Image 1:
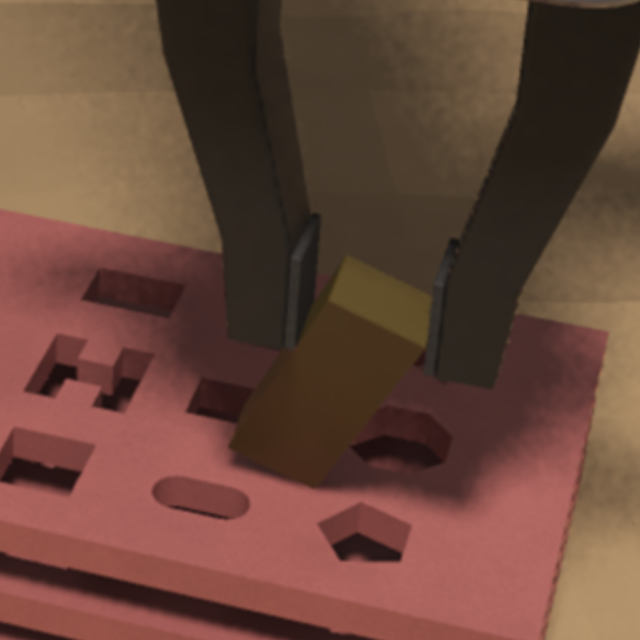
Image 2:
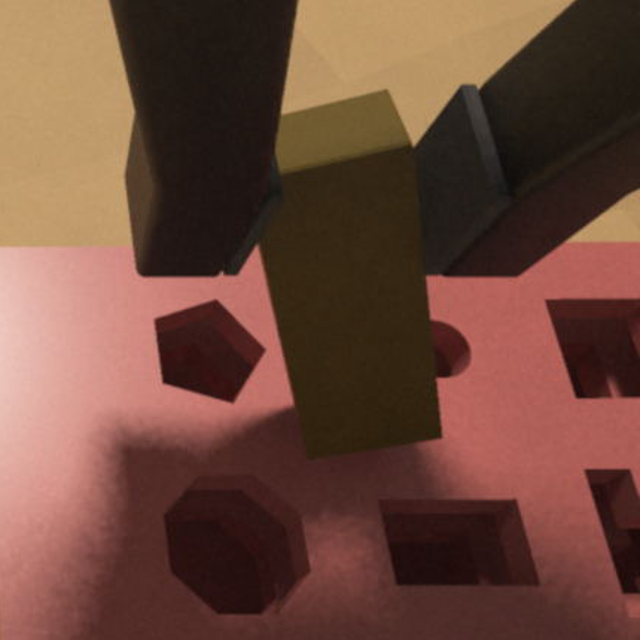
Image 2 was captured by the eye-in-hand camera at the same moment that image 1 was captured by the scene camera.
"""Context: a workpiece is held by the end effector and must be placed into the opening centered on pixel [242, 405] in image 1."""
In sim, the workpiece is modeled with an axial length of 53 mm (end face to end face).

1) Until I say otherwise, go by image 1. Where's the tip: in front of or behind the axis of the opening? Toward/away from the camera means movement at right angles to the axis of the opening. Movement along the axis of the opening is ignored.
in front

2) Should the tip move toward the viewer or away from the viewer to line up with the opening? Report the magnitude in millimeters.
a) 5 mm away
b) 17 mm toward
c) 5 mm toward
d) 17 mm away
d

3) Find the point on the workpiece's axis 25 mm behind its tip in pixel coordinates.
(326, 381)

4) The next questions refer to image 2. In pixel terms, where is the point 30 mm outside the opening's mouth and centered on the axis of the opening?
(569, 472)

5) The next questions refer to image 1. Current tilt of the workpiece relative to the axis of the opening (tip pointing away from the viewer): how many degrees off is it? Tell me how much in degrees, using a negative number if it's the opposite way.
23

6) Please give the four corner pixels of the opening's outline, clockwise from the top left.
(201, 377), (298, 398), (284, 434), (184, 412)

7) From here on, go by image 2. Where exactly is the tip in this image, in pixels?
(365, 421)

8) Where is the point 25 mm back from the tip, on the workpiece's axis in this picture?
(345, 300)

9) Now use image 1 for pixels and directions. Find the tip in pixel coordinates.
(279, 447)

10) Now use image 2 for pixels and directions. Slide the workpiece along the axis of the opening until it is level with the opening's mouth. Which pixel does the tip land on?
(354, 432)

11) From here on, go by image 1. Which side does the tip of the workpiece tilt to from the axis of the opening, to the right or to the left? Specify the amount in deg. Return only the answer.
left, 16°

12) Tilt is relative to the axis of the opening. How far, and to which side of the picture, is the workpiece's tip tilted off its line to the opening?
16° to the left

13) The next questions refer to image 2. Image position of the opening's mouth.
(457, 541)

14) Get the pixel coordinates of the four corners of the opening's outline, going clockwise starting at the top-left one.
(377, 499), (516, 498), (540, 585), (396, 585)

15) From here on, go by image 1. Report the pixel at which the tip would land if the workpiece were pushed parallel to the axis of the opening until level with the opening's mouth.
(277, 467)

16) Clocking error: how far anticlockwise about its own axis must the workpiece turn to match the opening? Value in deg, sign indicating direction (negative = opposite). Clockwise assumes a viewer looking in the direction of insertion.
0

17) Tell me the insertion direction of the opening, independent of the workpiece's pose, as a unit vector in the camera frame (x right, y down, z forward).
[-0.05, 0.83, 0.55]

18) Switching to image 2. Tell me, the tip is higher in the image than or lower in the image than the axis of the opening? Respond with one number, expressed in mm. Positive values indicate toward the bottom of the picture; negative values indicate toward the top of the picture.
-15
